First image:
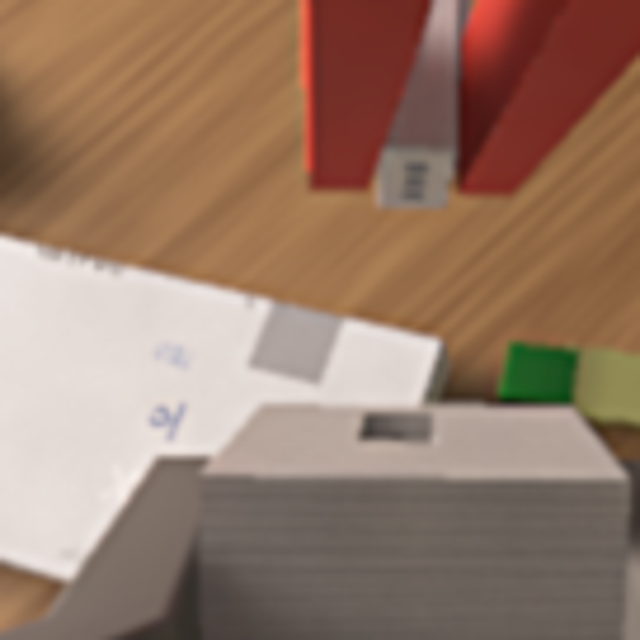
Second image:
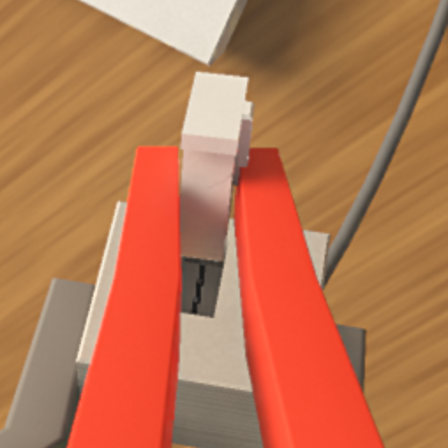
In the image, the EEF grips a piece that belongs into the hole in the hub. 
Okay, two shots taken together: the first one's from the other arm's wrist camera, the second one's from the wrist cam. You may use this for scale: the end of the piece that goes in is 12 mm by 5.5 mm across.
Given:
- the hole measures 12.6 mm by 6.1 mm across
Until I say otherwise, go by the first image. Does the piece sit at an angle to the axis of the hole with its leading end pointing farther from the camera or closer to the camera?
Closer

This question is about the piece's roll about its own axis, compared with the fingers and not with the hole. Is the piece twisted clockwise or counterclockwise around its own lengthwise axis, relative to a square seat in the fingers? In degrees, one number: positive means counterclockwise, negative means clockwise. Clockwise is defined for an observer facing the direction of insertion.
-8

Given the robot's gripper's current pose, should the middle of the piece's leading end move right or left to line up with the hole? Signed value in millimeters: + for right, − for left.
-1.1

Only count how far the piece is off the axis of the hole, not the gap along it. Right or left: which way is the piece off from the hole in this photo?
It's off to the right.

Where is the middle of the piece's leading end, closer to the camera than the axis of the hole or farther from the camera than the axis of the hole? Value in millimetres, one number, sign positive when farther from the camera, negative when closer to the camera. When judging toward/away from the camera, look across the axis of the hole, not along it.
-6.2

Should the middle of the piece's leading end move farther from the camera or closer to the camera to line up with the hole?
Farther

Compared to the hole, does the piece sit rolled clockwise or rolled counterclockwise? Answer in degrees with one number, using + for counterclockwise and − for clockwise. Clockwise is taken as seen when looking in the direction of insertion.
3
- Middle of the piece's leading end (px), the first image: (414, 182)
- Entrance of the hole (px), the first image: (397, 426)
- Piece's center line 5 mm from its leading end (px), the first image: (415, 120)
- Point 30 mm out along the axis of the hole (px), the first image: (402, 57)
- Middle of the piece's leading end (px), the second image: (204, 229)
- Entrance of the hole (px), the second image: (199, 275)
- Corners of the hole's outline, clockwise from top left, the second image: (185, 233), (228, 240), (213, 318), (168, 310)
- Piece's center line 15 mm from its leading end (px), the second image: (214, 122)
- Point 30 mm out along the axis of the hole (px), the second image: (206, 135)
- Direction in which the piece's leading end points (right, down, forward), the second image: [-0.05, 0.80, 0.60]
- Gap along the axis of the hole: 19.9 mm
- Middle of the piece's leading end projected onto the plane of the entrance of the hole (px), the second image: (200, 315)
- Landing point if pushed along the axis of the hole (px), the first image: (411, 441)
